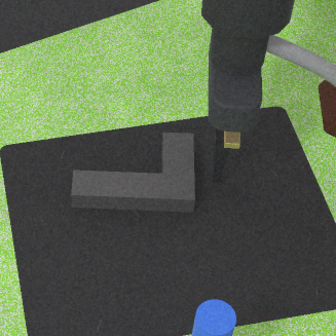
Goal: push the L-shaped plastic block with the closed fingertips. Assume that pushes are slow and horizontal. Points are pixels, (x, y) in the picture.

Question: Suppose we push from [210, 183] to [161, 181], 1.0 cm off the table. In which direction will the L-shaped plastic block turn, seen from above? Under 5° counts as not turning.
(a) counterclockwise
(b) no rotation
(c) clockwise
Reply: b
